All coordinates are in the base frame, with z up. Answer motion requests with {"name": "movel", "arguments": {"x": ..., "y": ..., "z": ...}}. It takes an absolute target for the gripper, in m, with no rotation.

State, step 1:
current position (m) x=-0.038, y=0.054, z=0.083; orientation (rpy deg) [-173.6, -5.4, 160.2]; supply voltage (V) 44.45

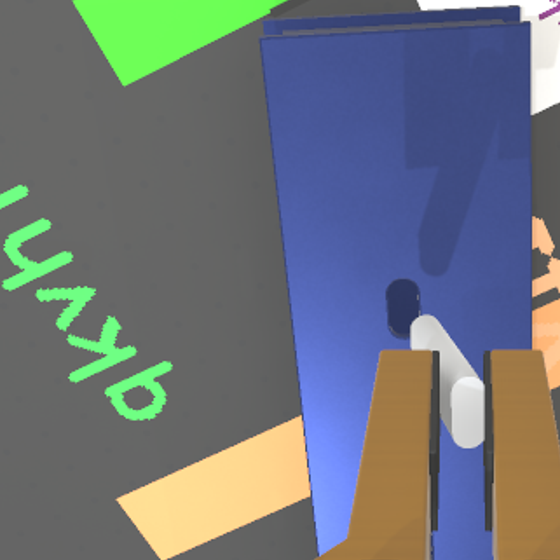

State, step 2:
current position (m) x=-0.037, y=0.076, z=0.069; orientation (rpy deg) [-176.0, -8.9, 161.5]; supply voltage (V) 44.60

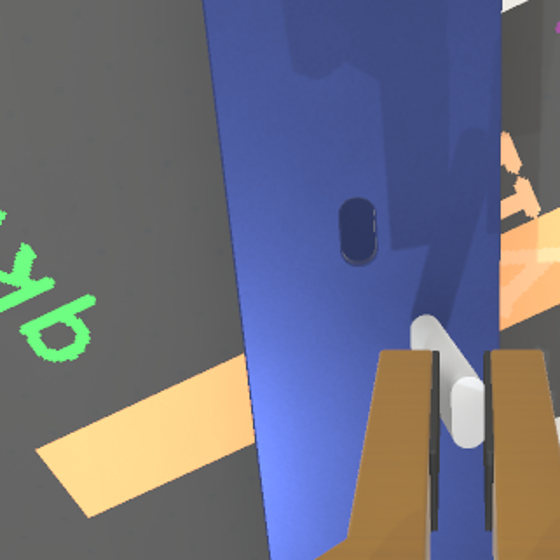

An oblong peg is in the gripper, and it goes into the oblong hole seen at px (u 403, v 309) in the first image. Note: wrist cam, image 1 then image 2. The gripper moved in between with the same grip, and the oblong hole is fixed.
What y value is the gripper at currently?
0.076 m
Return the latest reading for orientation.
[-176.0, -8.9, 161.5]
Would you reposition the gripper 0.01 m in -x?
{"name": "movel", "arguments": {"x": -0.047, "y": 0.076, "z": 0.069}}
